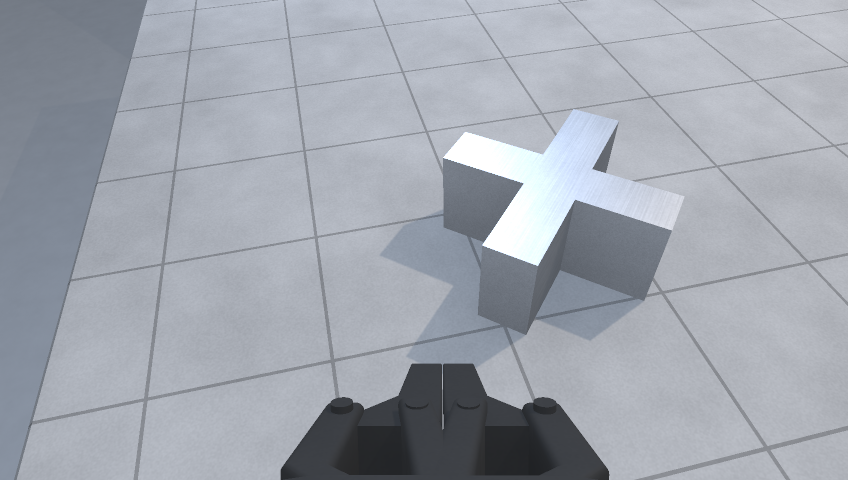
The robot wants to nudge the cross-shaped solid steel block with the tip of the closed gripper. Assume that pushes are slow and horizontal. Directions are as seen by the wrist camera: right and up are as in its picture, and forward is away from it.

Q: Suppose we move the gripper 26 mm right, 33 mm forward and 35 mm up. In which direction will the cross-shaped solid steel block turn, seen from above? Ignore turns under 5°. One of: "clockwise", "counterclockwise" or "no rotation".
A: no rotation

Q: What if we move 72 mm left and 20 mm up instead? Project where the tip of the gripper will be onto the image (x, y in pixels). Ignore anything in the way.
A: (156, 318)

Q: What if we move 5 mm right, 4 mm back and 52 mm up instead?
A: (463, 189)

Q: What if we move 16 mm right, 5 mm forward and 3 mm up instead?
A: (503, 382)
